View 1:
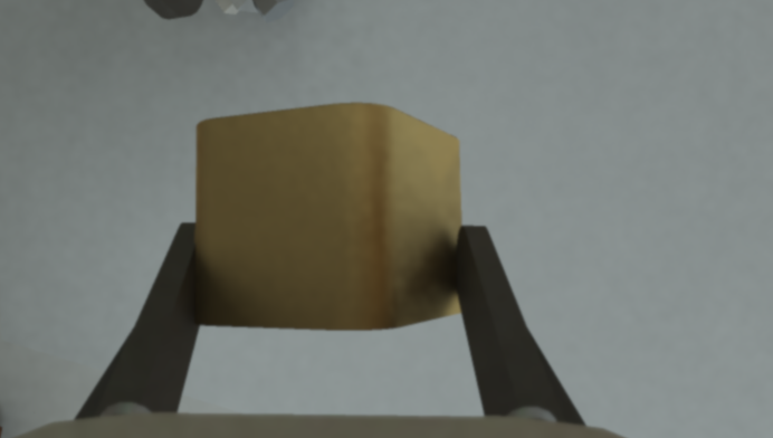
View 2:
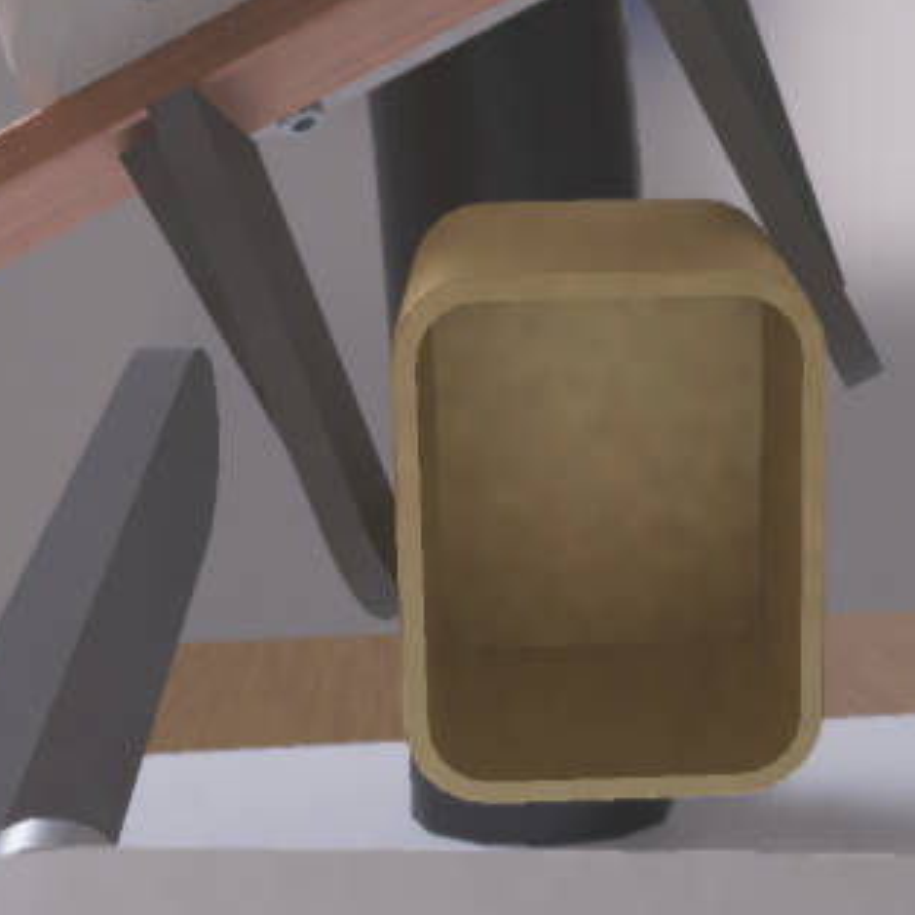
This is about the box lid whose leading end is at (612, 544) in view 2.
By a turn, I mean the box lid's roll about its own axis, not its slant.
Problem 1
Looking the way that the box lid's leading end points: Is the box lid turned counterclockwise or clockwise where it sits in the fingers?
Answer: Counterclockwise
